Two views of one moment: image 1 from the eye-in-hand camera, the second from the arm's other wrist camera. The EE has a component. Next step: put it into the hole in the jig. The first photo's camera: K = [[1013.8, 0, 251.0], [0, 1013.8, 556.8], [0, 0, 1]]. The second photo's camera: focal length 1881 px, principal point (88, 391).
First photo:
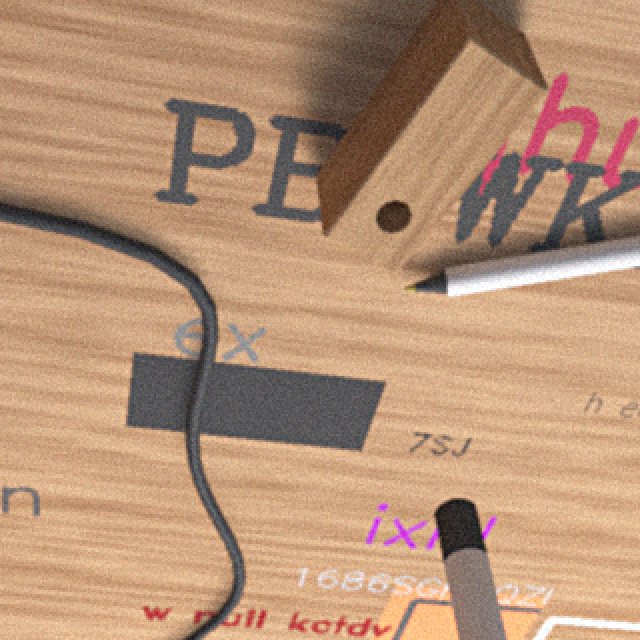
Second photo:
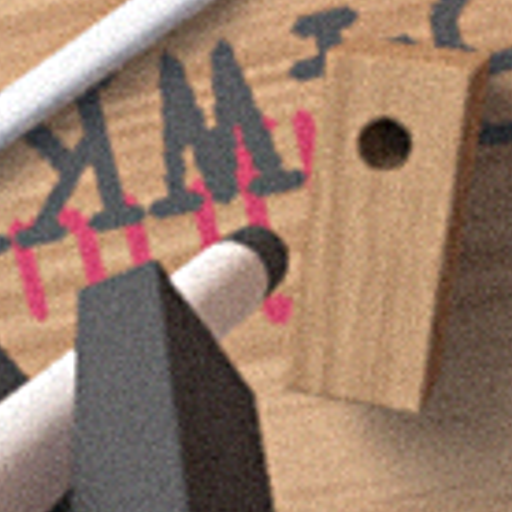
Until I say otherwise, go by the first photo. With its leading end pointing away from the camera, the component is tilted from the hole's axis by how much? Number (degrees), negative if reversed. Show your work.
Leading end at (454, 508)
20 mm back along its center line: (474, 600)
If it were straight, that would be at (473, 600)
The difference has a component of 0.2 px away from the camera
At about 3.58 px/mm, that's 0.2 / 3.58 = 0.1 mm
Its back end leans asin(0.1 / 20) = 0° that way
Final answer: 0
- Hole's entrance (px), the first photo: (393, 216)
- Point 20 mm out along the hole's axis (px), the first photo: (404, 269)
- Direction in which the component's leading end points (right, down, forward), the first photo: [-0.03, -0.78, 0.63]
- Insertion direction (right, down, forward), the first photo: [-0.03, -0.78, 0.63]
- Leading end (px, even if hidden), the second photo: (256, 257)
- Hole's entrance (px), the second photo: (385, 145)
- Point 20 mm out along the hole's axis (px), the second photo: (363, 164)
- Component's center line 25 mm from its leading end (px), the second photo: (197, 308)
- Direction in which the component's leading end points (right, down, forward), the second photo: [0.30, -0.25, 0.92]
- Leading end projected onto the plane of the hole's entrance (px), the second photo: (385, 145)
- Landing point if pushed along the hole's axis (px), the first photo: (393, 216)
